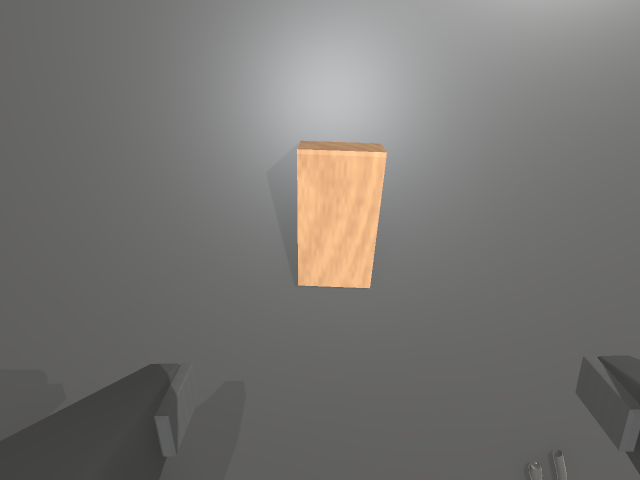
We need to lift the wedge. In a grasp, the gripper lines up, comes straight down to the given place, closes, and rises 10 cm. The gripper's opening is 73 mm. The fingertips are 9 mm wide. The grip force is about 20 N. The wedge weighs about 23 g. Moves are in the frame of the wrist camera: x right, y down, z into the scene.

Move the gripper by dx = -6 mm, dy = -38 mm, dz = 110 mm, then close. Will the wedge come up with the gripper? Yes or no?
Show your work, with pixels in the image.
Open fingertips: (252, 216) and (418, 211)
Their height above the table: 24 mm
Way in: clear.
Between the pads: nothing. They close 6 mm short of it.
Answer: No
